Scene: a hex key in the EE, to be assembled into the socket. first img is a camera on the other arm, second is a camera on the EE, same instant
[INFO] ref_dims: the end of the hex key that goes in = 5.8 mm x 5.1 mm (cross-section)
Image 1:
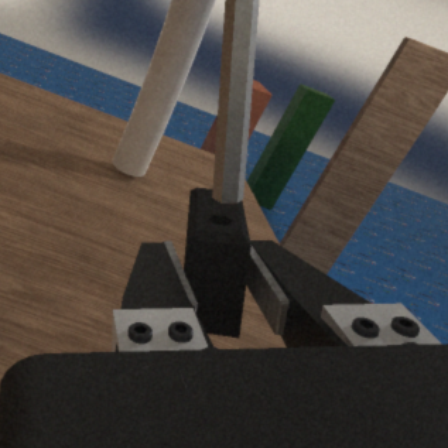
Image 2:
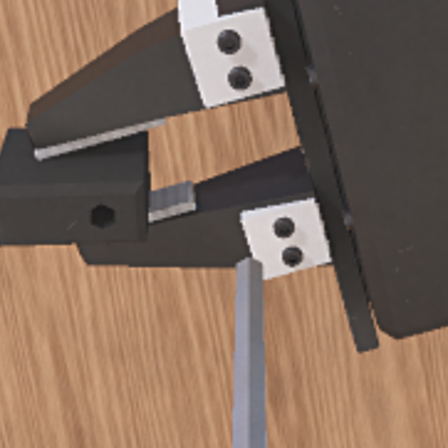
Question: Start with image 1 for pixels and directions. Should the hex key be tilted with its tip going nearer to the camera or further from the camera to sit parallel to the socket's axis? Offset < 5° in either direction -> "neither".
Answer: neither

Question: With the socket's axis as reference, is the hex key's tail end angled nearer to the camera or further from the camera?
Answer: further

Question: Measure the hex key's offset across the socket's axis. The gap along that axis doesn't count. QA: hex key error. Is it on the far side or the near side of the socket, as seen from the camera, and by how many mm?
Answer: Near side, 29.3 mm

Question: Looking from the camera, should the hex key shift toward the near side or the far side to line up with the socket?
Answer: Far side

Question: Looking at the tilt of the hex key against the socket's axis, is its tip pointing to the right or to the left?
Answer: right

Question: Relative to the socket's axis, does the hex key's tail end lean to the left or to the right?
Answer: left
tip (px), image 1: (227, 199)
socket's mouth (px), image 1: (220, 220)
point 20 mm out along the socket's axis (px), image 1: (227, 146)
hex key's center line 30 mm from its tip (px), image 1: (239, 43)
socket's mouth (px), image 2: (102, 216)
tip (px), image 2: (250, 268)
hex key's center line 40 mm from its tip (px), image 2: (249, 417)
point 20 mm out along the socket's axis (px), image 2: (94, 272)
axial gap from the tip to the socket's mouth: 18.5 mm
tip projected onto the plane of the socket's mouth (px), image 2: (244, 218)
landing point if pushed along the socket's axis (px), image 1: (218, 282)
